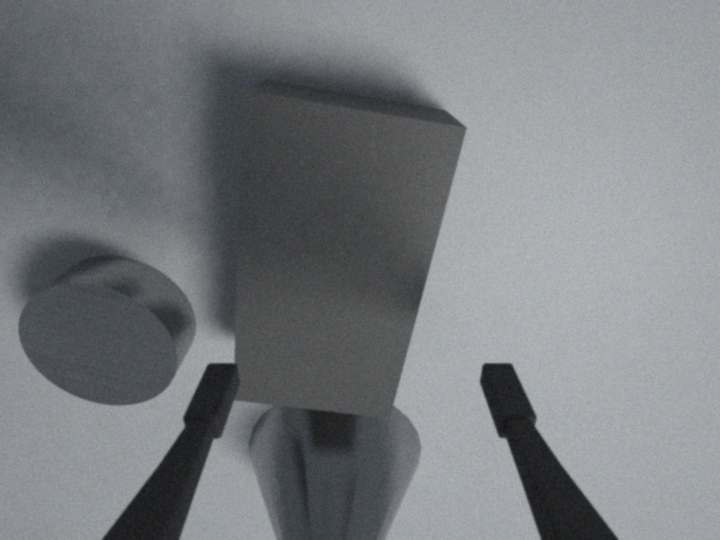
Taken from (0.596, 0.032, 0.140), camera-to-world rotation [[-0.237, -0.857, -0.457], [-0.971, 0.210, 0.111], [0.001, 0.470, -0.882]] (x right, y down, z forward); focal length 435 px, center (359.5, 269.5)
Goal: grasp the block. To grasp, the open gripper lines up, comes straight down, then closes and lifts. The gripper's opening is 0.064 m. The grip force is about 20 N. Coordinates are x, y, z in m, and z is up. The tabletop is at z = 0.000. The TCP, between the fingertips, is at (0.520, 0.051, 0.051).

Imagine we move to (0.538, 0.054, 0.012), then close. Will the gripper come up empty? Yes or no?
No

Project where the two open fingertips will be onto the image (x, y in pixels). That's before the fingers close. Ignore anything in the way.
(240, 251) and (436, 251)

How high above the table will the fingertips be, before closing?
0.012 m

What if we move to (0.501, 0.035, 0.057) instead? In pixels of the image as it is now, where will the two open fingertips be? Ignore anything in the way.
(316, 429) and (554, 429)

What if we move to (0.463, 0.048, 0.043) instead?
(313, 479) and (500, 479)

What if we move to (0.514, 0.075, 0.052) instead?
(164, 404) and (396, 403)
